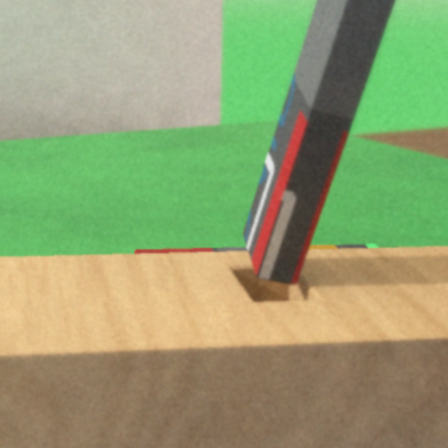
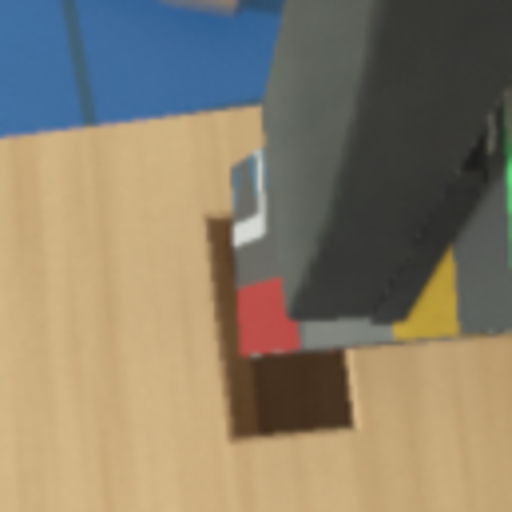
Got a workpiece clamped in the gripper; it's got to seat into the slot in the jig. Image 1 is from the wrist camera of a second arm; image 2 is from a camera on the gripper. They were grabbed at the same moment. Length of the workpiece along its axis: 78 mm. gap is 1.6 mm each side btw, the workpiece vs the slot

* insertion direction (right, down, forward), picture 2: [0.22, 0.26, 0.94]
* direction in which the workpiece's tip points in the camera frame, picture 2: [-0.02, 0.10, 1.00]
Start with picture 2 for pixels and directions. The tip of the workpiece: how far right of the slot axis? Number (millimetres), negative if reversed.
0
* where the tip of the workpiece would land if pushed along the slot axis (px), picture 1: (267, 273)
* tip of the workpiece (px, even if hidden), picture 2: (274, 259)
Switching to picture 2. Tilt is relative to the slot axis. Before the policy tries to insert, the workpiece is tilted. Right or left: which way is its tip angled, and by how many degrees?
Left, 13.5 degrees
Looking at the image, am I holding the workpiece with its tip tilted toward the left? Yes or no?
Yes
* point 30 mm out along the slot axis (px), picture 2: (252, 228)
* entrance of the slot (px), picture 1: (273, 282)
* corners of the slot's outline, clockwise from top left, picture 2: (210, 217), (328, 203), (355, 426), (232, 438)
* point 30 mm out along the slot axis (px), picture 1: (282, 74)
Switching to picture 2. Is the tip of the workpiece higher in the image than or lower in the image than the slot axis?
higher
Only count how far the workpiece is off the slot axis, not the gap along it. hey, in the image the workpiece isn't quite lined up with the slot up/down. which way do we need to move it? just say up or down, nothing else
down
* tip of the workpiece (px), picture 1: (267, 261)
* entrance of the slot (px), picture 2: (281, 320)
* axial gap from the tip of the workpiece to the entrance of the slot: 2 mm
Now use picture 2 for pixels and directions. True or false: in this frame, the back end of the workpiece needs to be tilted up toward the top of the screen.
True
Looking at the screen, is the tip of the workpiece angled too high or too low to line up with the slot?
Too high
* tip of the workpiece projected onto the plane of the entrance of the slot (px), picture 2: (275, 265)
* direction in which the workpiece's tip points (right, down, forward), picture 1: [-0.28, 0.85, 0.45]
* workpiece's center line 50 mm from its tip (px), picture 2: (436, 205)
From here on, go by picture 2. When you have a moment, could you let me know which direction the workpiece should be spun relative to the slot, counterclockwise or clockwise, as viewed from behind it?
Counterclockwise
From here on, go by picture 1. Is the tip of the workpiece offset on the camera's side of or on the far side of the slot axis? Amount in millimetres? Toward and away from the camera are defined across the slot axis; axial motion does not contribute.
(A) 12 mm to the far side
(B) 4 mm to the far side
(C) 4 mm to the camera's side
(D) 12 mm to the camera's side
B
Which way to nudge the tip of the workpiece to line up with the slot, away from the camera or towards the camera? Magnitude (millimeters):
towards, 4 mm
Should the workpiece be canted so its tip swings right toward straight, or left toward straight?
Right
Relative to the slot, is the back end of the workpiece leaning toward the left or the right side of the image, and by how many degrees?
Toward the right side, 15.0 degrees
